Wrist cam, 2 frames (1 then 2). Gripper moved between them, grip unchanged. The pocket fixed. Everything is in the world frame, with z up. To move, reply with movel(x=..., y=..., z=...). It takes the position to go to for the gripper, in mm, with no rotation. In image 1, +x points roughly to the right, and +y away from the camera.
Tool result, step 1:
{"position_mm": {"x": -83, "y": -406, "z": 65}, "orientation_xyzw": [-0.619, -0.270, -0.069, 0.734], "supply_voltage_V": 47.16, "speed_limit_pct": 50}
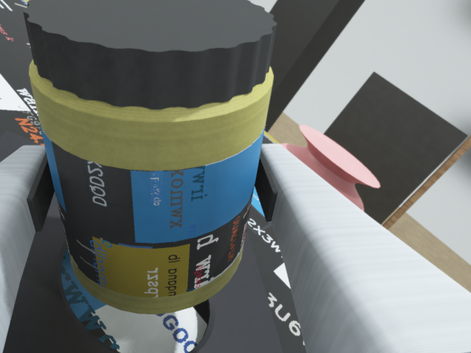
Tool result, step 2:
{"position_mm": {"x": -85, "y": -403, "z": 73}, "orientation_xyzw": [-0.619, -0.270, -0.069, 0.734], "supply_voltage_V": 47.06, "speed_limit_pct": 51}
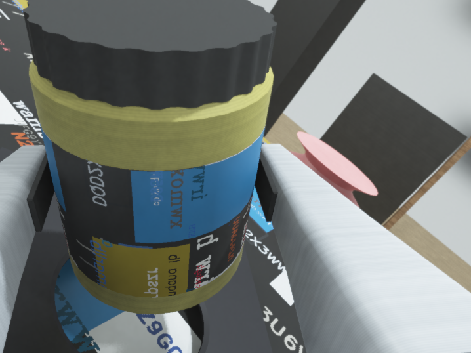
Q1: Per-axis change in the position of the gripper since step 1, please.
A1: {"x": -2, "y": 3, "z": 8}
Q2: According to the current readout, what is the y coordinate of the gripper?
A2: -403
